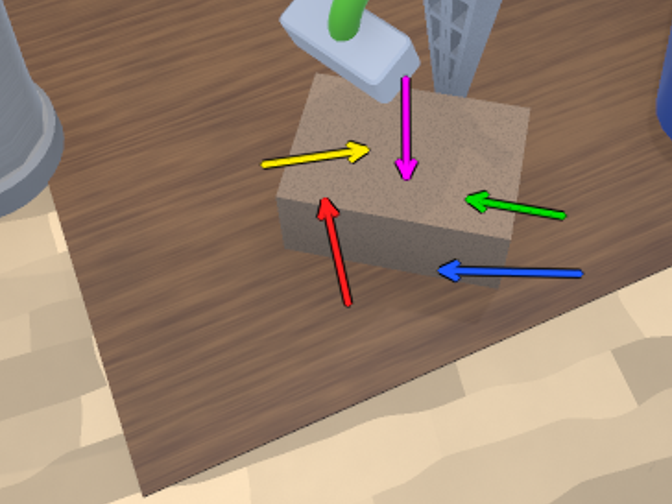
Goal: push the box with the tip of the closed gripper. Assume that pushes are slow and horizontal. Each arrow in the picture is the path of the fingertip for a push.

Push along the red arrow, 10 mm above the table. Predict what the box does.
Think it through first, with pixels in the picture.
The push goes from [348, 303] to [324, 201].
In the picture, it goes mostly up.
The center of mass is at [405, 179]. Projected to the push's height, it's at [404, 195].
The push's line passes left of the center of mass.
Pushing up, left of the center of mass, turns it clockwise.
Answer: It slides, and turns clockwise by about 30° (seen from above).
